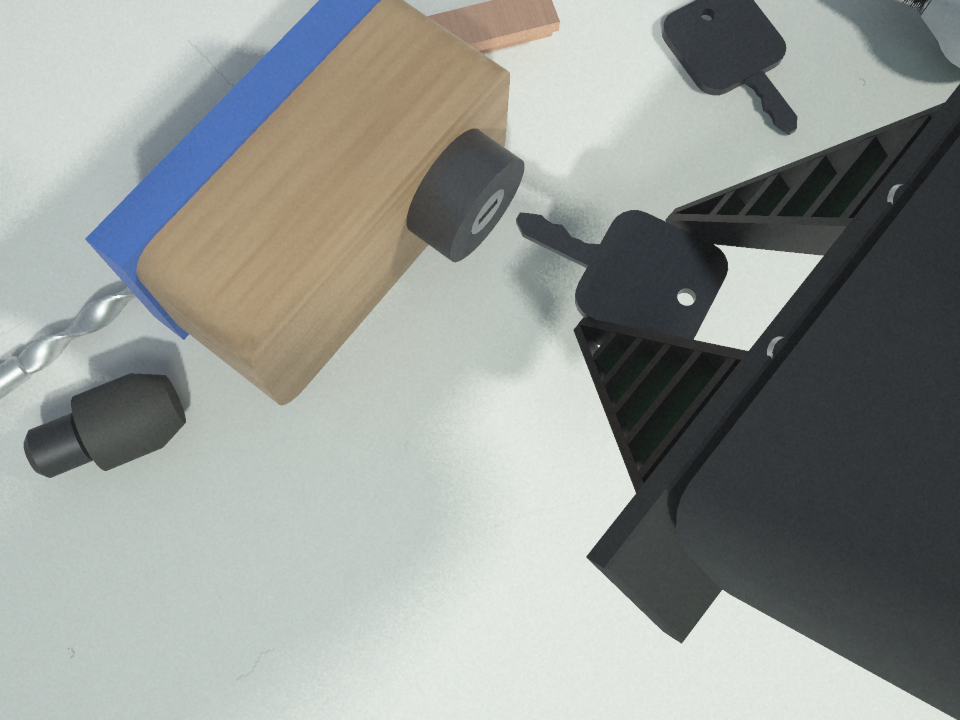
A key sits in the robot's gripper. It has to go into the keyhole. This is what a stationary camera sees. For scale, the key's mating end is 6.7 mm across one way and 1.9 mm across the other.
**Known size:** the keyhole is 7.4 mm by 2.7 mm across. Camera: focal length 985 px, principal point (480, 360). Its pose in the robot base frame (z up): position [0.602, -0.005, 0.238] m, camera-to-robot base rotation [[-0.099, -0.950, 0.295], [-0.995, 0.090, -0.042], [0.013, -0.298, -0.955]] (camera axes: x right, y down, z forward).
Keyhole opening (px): (487, 211)
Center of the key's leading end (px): (517, 217)
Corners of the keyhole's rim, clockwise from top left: (497, 197), (497, 203), (478, 225), (478, 220)
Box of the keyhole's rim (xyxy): [478, 197, 497, 225]
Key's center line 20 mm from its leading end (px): (596, 255)
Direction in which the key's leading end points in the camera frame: [-0.87, -0.45, 0.17]
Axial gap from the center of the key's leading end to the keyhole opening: 8.6 mm
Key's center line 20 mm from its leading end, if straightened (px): (589, 267)
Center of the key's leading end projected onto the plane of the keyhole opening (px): (487, 196)
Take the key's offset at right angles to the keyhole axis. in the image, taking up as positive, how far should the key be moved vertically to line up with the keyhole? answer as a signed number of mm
-2.9 mm
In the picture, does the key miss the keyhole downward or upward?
It misses upward in the picture.
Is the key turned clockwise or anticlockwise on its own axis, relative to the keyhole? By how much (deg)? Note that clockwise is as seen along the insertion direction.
2.9° anticlockwise
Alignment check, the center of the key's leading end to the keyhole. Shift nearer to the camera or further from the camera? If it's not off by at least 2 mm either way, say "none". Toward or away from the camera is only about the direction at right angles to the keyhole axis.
Further
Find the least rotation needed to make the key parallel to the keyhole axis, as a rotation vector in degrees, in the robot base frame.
[2, -2, -9]
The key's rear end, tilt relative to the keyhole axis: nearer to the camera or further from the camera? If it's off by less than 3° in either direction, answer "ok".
ok
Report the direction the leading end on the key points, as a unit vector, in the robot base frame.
[0.57, 0.82, -0.04]
